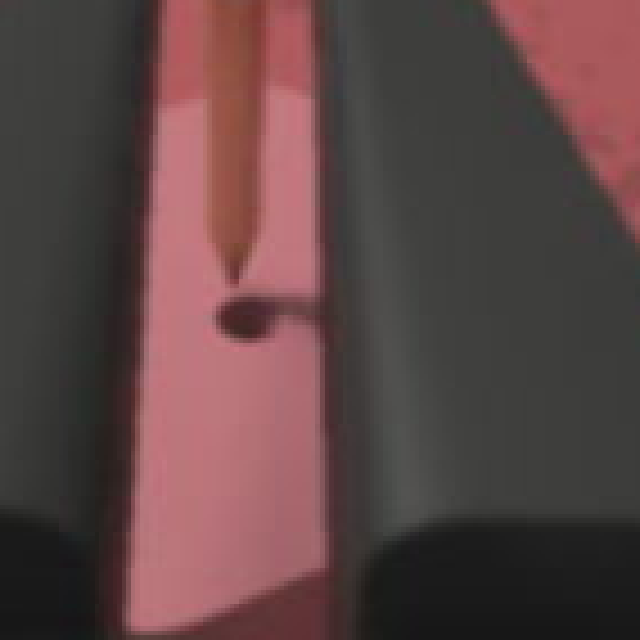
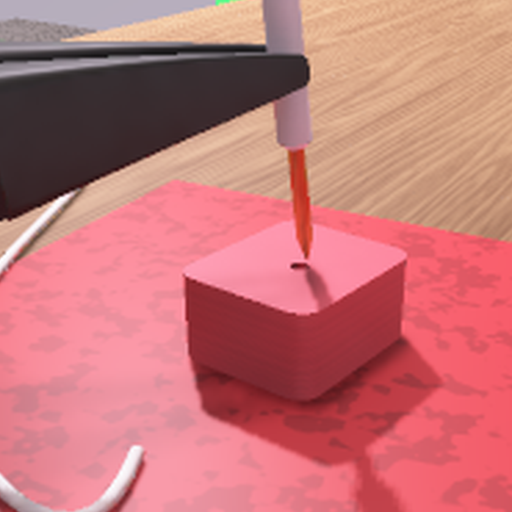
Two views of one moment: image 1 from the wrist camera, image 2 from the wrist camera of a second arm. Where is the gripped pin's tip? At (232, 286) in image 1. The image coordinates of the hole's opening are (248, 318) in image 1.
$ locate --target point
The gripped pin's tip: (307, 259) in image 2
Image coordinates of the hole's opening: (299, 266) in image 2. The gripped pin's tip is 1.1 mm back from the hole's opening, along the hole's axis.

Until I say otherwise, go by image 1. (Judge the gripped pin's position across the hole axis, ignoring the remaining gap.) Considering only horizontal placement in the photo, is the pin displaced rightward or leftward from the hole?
It's displaced leftward.
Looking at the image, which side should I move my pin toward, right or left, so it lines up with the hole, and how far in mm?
Right, 1.6 mm
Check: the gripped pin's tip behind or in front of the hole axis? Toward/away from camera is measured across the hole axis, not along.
behind
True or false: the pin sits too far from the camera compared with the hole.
True
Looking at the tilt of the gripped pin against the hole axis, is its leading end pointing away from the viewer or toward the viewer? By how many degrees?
away, 7°
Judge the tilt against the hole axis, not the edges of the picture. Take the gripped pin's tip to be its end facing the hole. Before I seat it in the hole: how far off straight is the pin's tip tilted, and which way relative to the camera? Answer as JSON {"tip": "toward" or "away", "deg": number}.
{"tip": "away", "deg": 7}
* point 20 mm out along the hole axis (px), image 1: (252, 151)
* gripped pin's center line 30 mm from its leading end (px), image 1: (236, 54)
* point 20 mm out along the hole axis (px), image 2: (300, 209)
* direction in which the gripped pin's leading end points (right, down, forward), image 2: [0.07, 0.83, 0.56]
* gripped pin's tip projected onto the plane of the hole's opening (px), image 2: (307, 263)
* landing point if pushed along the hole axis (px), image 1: (232, 295)
